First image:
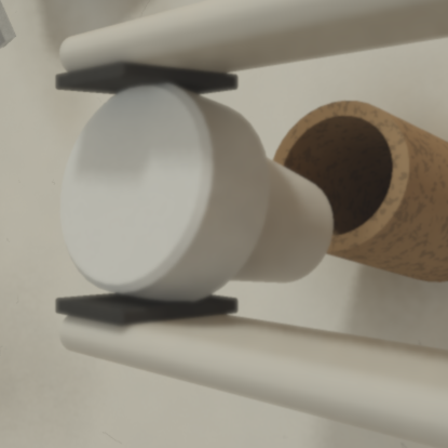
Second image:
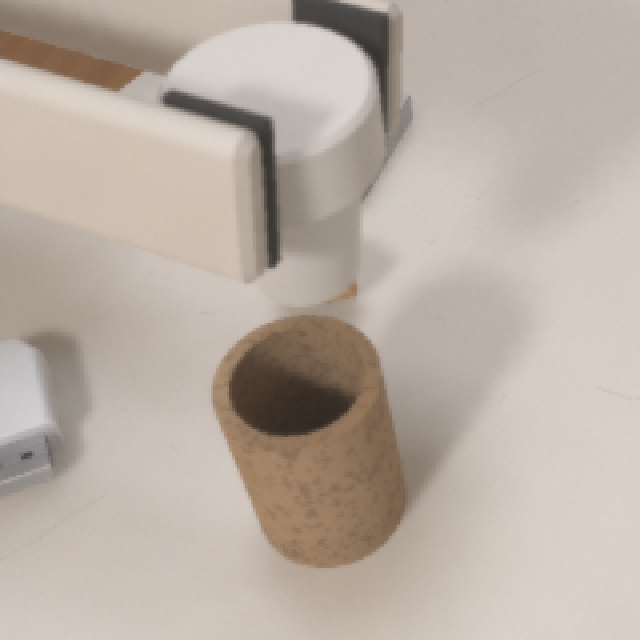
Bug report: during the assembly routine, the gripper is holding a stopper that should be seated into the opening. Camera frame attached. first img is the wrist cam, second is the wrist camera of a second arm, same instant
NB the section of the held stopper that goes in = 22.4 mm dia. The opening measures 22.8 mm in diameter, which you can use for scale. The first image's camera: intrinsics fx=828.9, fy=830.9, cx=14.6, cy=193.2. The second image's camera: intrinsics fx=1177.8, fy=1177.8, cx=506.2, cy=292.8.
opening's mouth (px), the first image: (333, 175)
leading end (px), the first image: (285, 229)
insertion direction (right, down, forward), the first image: [0.79, 0.20, 0.58]
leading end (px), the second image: (306, 264)
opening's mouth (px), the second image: (296, 380)
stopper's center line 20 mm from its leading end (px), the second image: (286, 176)
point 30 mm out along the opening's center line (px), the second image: (260, 259)
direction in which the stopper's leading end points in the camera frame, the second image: [0.02, 0.65, 0.76]
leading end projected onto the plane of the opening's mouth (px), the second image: (320, 321)
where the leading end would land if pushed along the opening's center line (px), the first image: (335, 244)

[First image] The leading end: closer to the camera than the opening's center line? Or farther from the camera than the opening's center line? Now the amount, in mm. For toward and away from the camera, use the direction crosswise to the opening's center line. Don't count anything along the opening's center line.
5 mm closer

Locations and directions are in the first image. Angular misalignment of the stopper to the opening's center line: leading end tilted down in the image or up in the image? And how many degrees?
0 degrees

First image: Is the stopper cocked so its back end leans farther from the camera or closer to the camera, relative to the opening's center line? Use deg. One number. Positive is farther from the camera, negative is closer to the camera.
1
